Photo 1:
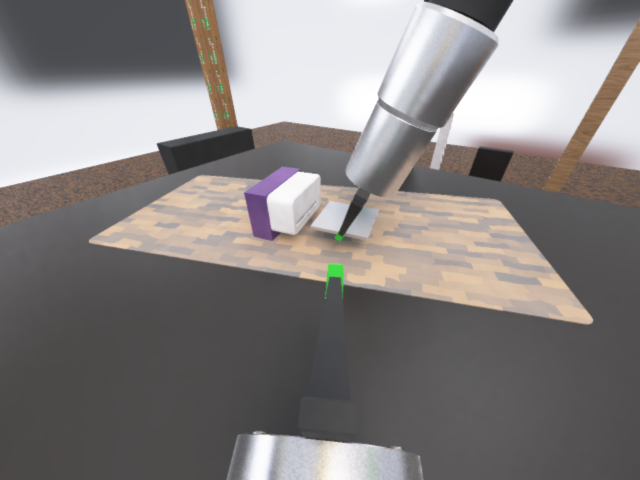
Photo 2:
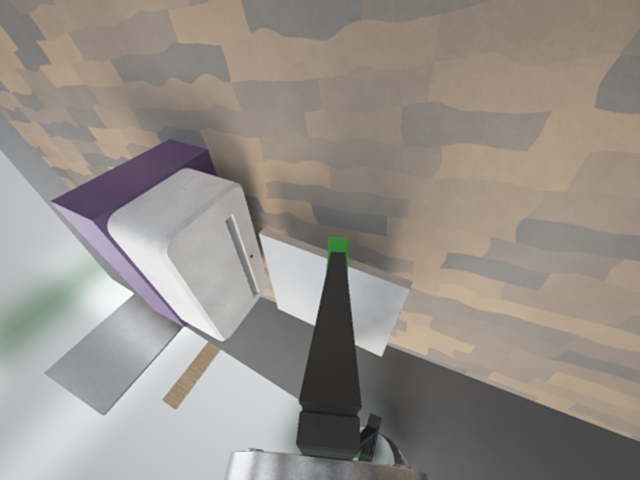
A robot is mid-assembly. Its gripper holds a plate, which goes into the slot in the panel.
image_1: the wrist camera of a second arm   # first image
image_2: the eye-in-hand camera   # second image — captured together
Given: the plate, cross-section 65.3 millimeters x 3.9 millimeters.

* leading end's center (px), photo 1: (320, 213)
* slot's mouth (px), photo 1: (307, 211)
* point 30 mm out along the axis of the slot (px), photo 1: (330, 215)
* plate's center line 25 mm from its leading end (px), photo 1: (340, 217)
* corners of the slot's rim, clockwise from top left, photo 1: (317, 198), (317, 201), (296, 226), (296, 222)
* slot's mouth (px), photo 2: (245, 263)
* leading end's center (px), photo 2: (272, 274)
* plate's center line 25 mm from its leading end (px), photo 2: (314, 292)
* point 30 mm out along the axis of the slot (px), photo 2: (292, 282)
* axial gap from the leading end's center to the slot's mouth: 17.7 mm
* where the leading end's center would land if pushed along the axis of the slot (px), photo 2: (245, 263)
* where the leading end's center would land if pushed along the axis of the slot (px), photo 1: (307, 211)
